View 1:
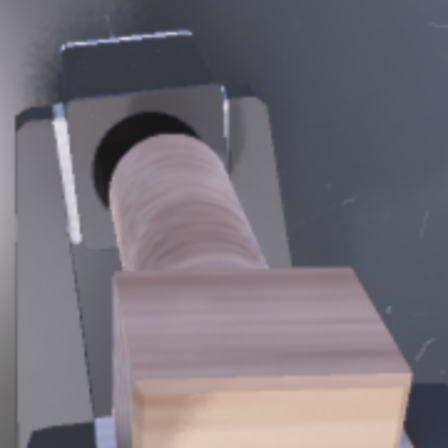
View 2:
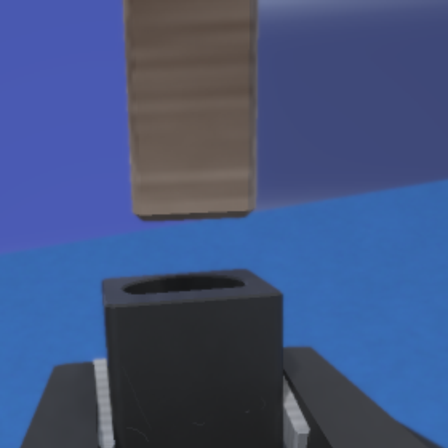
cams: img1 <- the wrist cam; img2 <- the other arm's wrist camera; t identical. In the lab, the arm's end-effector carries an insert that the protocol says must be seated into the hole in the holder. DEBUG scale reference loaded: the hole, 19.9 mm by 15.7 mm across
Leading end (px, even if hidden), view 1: (168, 190)
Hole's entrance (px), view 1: (150, 171)
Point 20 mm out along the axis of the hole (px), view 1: (161, 210)
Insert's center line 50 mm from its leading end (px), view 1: (212, 331)
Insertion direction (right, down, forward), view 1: [-0.08, -0.55, 0.83]
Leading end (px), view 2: (193, 216)
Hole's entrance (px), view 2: (183, 284)
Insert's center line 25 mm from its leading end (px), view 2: (190, 44)
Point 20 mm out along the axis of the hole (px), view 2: (178, 156)
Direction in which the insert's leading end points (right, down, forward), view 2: [0.05, 0.94, 0.33]
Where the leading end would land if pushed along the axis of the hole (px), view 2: (196, 283)
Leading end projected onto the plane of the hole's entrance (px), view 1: (162, 170)
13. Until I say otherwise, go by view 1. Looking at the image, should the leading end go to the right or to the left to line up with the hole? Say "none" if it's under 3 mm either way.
none
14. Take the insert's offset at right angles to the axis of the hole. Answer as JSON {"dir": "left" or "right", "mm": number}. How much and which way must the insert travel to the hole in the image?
{"dir": "left", "mm": 2.0}
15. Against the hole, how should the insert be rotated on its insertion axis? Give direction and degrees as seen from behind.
Anticlockwise 6°
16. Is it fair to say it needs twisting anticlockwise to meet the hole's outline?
Yes
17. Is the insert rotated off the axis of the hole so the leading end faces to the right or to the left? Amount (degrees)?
0 degrees
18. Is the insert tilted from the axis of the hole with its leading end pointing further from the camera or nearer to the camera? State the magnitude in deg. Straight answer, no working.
Nearer, 3 degrees
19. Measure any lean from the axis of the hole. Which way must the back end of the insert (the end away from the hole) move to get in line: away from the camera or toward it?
Toward it
